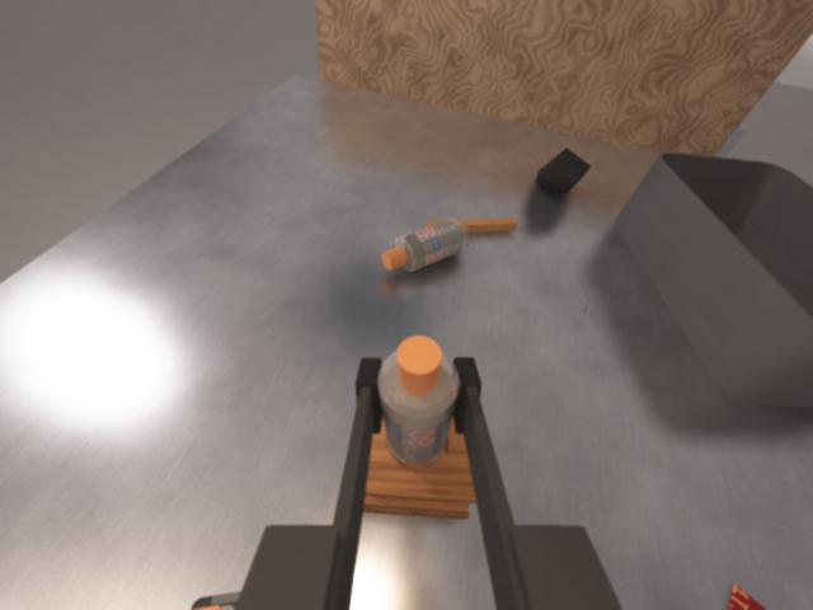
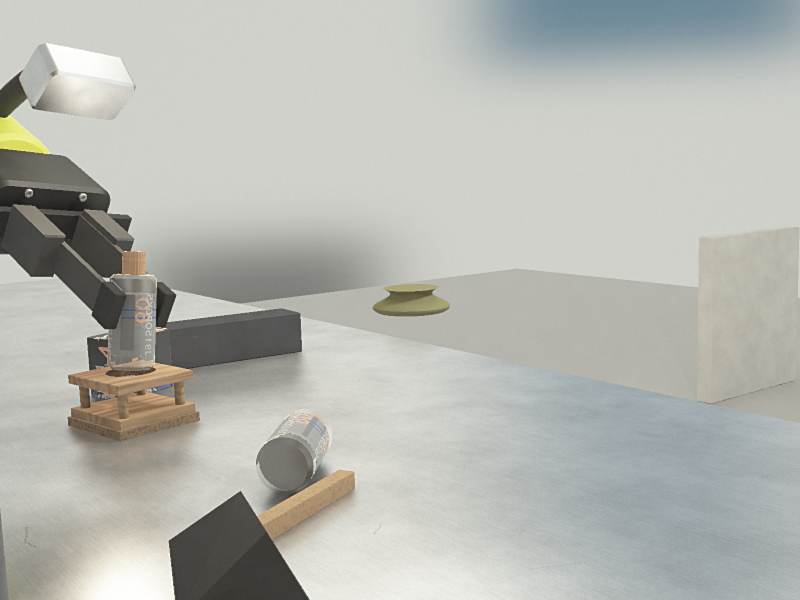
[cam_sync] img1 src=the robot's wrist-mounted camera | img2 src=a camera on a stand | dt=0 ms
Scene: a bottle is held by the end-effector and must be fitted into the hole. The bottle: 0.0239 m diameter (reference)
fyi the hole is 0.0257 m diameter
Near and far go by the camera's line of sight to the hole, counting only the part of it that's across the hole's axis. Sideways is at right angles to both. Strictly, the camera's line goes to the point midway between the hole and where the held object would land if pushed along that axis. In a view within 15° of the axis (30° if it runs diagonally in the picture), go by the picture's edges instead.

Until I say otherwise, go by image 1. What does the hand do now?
Swing the bottle's rear end 6 deg right and 3 deg farther from the camera, pivoting on its bottom. Then push it straight in.
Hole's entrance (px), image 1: [417, 436]
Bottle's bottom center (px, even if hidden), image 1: [416, 435]
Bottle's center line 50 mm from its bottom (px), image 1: [418, 374]
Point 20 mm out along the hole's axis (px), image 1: [424, 416]
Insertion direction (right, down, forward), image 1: [-0.11, 0.64, 0.76]
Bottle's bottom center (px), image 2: [131, 368]
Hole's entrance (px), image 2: [130, 371]
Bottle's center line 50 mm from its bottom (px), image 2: [133, 273]
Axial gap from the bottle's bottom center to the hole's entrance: 1 mm
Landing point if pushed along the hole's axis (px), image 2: [131, 371]
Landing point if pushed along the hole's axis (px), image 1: [416, 437]

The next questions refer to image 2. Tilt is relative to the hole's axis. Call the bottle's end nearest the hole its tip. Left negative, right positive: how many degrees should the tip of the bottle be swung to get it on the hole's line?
5°

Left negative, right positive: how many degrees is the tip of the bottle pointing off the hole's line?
-5°
